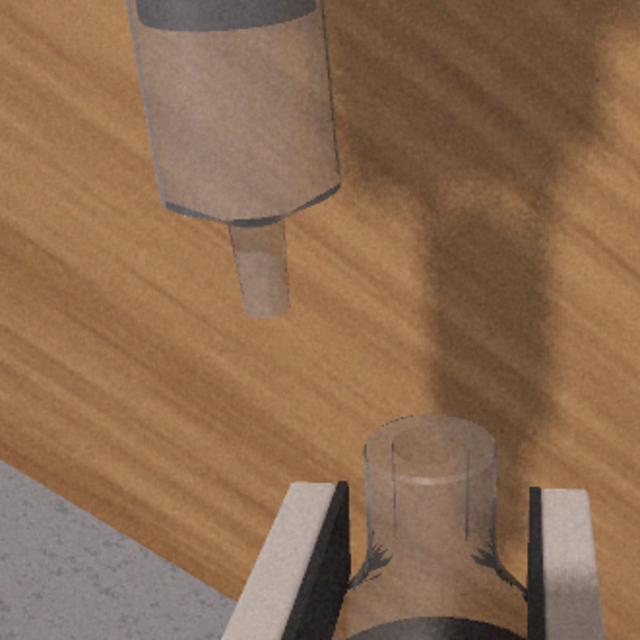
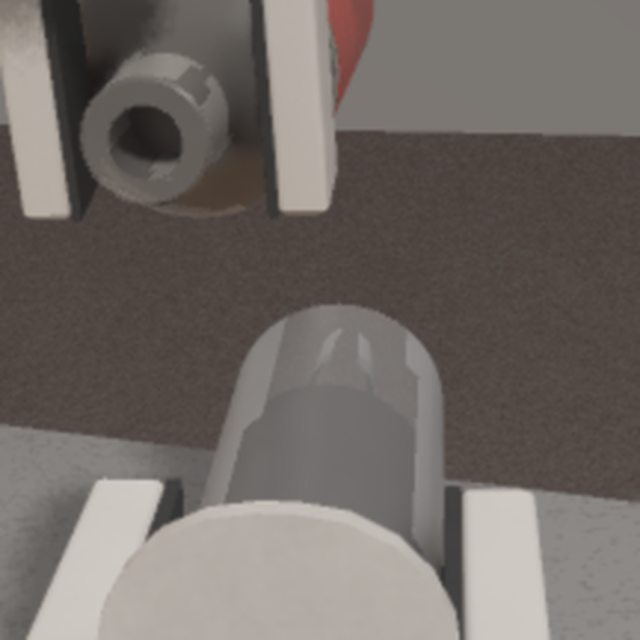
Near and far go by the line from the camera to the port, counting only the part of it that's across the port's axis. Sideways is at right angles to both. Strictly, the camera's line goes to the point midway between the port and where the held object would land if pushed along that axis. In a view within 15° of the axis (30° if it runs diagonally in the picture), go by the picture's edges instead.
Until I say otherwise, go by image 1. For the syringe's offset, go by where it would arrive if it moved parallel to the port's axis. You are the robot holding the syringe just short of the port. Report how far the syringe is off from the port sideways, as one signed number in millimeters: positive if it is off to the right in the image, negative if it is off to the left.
-15 mm
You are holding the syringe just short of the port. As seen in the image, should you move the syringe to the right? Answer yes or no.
Yes
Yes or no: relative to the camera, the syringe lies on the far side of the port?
Yes
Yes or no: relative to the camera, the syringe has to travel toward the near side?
Yes
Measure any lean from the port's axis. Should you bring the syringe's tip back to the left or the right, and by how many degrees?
The left, 2°
